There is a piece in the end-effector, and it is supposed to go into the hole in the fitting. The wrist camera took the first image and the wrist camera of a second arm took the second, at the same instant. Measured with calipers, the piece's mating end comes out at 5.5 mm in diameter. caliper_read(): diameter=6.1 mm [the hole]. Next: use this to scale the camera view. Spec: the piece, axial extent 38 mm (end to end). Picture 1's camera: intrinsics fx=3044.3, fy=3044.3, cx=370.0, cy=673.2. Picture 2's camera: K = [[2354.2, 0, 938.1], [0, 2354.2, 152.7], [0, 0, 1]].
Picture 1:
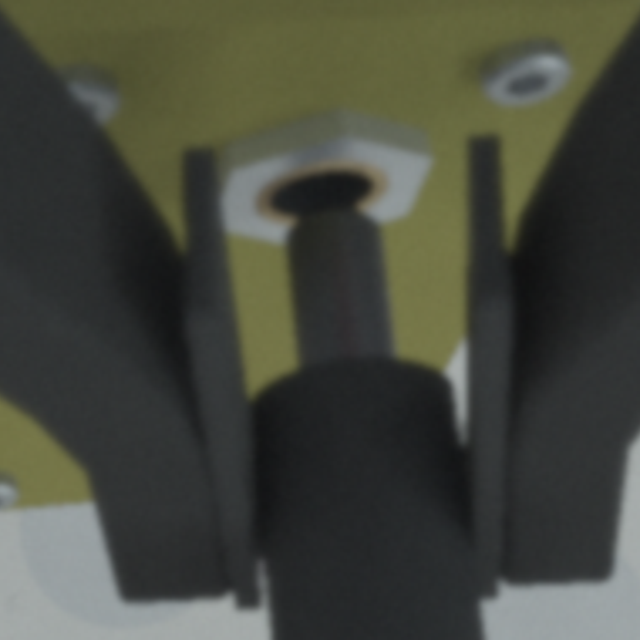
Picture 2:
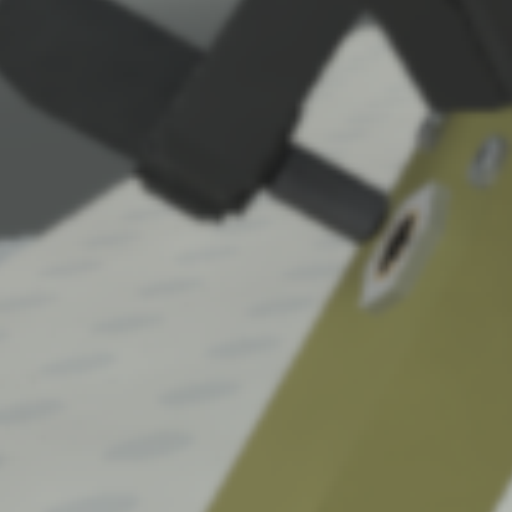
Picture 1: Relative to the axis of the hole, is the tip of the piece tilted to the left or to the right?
Right
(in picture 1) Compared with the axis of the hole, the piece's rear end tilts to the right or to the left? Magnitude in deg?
4° left
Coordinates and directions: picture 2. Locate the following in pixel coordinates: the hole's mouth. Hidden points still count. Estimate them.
(397, 244)
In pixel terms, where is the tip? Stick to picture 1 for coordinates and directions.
(331, 220)
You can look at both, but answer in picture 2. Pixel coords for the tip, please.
(381, 223)
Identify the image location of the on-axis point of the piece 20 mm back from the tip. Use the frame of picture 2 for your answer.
(178, 111)
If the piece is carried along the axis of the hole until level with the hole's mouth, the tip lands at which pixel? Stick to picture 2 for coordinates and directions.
(402, 235)
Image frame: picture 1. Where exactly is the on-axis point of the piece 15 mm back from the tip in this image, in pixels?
(359, 469)
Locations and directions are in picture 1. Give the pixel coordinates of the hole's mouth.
(321, 193)
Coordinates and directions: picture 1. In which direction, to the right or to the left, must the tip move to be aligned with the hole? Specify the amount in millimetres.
0.3 mm left
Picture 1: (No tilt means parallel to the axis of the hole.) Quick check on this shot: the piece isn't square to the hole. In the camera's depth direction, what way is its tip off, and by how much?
Away from the camera, 2°
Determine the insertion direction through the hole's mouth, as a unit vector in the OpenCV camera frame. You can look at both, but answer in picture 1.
[-0.18, -0.94, 0.29]
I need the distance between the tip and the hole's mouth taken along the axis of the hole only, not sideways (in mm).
2.2
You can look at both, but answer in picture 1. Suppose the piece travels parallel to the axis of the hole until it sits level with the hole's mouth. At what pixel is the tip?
(324, 185)
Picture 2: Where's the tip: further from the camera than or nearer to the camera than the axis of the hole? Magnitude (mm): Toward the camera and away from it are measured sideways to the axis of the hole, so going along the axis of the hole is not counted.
0.0 mm
